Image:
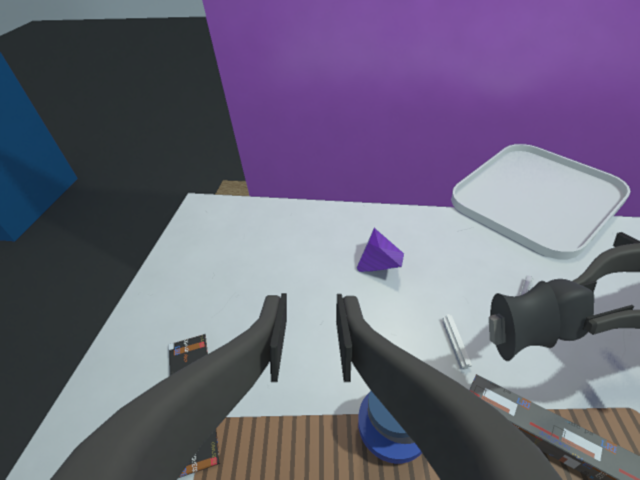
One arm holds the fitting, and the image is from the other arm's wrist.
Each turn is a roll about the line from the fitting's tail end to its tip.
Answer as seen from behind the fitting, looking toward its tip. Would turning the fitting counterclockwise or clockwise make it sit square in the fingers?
Counterclockwise
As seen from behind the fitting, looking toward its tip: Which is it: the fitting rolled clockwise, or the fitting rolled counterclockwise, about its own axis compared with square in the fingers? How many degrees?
Clockwise, 12°
